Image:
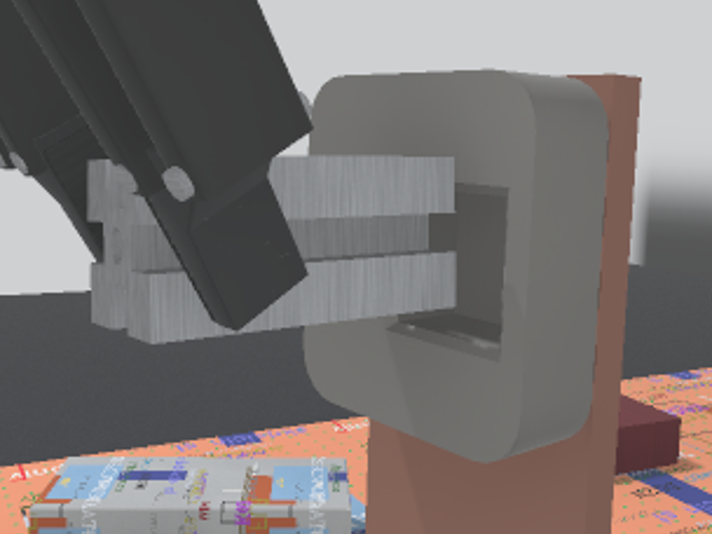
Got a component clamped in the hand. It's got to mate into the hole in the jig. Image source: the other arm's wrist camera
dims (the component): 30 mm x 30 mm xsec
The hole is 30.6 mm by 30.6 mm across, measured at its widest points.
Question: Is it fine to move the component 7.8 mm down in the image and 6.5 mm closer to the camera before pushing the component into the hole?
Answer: Not yet. Swing the component's back end 5° closer to the camera, pivoting on its tip. Twist it 4° clockwise, as seen from its back end. Then make that move, and slide it straight in.
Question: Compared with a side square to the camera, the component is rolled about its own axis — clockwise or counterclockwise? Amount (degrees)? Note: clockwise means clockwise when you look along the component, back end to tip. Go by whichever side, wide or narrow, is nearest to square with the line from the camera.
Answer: 4° clockwise
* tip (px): [409, 229]
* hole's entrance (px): [442, 264]
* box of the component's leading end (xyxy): [367, 156, 456, 307]
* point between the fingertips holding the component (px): [202, 280]
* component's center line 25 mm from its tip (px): [308, 235]
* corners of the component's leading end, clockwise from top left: [367, 161], [454, 156], [456, 307], [370, 293]
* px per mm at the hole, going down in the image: 4.8
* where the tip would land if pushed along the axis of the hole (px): [418, 229]
